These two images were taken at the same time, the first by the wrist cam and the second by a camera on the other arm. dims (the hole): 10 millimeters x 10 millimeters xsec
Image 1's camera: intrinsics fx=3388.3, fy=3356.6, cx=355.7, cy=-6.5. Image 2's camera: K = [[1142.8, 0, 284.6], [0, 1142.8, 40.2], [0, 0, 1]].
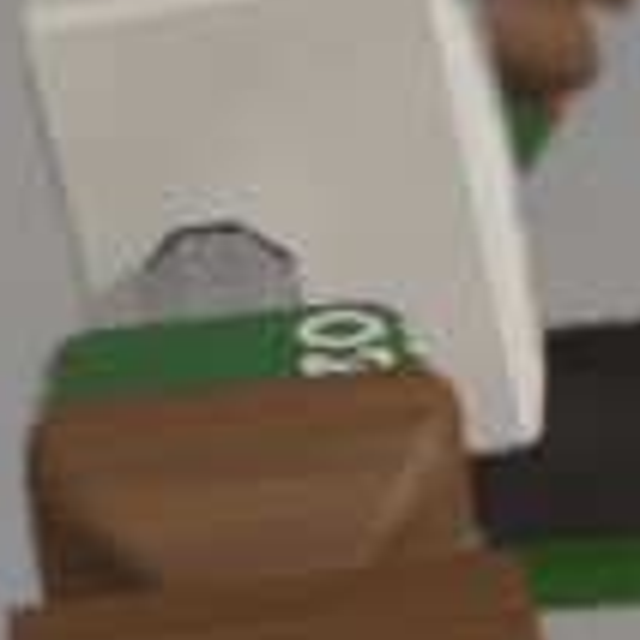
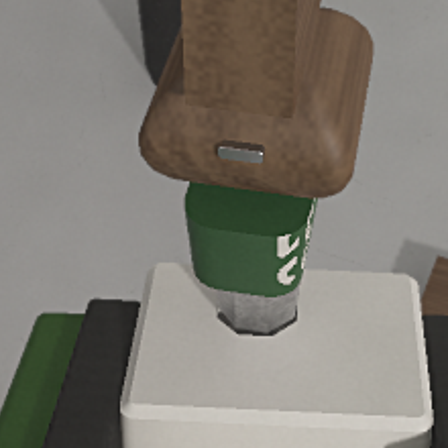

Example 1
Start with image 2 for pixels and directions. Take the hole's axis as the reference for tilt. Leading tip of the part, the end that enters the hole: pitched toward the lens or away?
Away
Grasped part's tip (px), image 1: [217, 300]
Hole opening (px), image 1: [220, 294]
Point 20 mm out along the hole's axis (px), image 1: [183, 455]
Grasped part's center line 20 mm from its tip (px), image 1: [240, 453]
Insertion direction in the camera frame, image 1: [0.07, -0.38, 0.92]
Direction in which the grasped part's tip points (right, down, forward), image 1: [-0.10, -0.35, 0.93]
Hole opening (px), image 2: [257, 307]
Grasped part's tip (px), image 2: [258, 301]
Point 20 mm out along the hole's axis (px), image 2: [261, 174]
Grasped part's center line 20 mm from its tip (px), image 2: [260, 186]
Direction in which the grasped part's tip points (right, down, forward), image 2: [-0.03, 0.79, 0.61]
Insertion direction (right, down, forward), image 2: [-0.04, 0.88, 0.47]
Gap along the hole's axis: 0.10 cm
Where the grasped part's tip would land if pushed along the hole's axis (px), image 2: [258, 307]
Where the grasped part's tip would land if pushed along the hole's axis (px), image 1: [219, 293]
